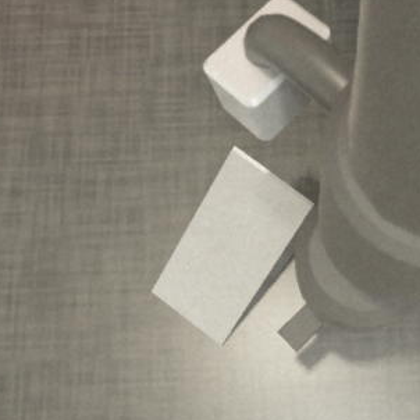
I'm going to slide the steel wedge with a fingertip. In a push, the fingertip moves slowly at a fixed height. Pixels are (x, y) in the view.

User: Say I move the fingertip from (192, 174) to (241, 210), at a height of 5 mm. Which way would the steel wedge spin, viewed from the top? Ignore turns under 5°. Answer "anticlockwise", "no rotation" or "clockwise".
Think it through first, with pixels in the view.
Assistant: In the view, it goes mostly right.
The center of mass is at (244, 236). Projected to the push's height, it's at (246, 240).
The push's line passes above the center of mass.
Pushing right, above the center of mass, turns it clockwise.
Answer: clockwise
